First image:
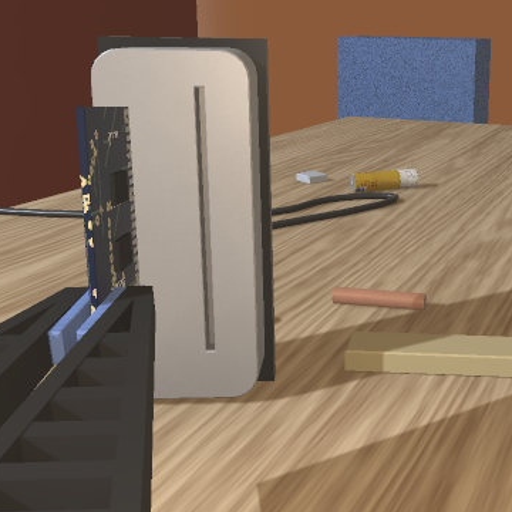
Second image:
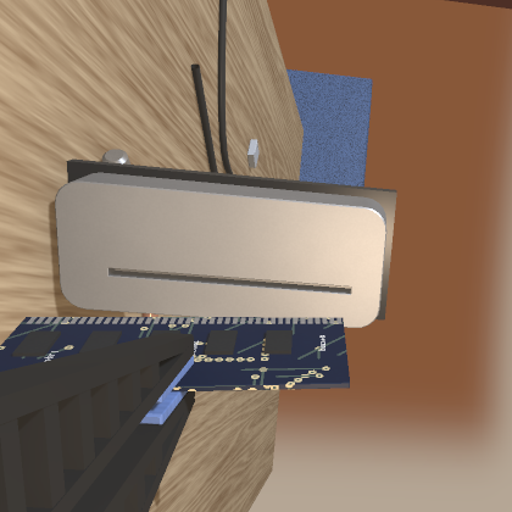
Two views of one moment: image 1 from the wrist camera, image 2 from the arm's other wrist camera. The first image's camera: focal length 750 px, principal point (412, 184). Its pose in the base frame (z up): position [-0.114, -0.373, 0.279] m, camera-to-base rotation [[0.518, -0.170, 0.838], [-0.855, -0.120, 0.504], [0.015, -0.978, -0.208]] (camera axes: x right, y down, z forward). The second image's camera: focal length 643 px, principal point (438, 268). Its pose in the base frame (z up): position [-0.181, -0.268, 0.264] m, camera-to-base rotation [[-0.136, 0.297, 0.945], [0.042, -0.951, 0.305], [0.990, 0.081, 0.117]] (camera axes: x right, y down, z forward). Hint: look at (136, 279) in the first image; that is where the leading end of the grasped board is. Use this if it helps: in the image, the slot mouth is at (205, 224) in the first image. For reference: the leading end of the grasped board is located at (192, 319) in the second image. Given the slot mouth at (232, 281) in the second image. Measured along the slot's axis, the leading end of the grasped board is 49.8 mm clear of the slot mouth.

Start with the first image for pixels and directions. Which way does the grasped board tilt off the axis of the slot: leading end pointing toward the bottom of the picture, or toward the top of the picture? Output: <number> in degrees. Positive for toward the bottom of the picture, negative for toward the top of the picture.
6.1
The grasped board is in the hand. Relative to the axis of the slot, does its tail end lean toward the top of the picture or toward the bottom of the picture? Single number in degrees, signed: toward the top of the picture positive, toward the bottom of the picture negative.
6.1
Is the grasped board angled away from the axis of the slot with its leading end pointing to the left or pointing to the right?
Left
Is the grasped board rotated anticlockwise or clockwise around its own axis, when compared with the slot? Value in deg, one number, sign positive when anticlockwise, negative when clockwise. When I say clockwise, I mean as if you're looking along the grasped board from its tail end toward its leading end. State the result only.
1.7
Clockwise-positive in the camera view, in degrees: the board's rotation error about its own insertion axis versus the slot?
-1.7°
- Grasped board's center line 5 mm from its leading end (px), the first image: (131, 284)
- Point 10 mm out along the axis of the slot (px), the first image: (198, 233)
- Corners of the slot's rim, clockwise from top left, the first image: (194, 90), (203, 90), (214, 348), (206, 348)
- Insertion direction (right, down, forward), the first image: [-0.07, -0.21, 0.98]
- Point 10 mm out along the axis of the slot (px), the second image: (225, 291)
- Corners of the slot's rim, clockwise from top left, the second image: (110, 268), (348, 286), (348, 293), (111, 275)
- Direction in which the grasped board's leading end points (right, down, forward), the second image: [-0.18, -0.38, 0.91]
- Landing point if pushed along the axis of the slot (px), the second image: (232, 264)
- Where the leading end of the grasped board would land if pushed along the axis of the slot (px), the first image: (183, 224)
